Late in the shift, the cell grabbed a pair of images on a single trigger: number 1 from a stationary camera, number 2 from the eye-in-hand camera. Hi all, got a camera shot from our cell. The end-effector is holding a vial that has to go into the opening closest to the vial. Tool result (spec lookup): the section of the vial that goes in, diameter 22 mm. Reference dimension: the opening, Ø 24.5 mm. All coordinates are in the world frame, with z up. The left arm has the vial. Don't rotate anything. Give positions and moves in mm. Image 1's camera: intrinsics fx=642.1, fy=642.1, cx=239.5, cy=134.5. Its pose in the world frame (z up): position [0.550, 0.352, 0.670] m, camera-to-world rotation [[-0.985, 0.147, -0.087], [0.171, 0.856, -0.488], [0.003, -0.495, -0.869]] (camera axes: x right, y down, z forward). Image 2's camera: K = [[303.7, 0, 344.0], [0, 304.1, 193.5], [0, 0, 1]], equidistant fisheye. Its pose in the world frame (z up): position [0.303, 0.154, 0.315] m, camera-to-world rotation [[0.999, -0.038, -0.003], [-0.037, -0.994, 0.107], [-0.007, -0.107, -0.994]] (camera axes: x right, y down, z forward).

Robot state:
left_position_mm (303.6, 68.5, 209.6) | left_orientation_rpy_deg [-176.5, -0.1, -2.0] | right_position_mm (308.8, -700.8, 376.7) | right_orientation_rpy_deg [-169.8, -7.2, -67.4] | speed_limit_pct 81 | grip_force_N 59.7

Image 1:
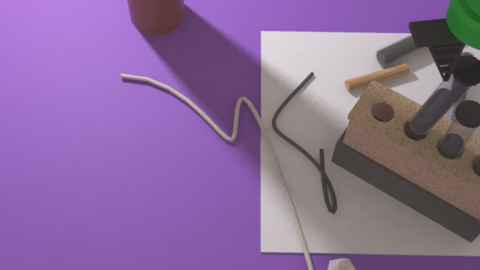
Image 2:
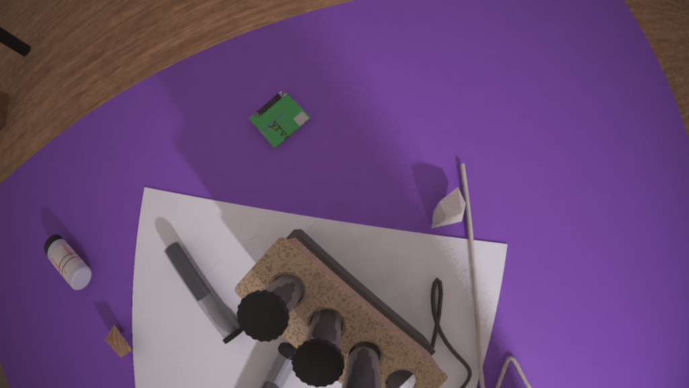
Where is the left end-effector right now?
(303.6, 68.5, 209.6)
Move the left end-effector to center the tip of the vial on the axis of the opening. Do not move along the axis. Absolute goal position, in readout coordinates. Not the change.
(305.1, 68.3, 209.6)
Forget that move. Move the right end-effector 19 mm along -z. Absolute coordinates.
(308.8, -700.8, 357.7)
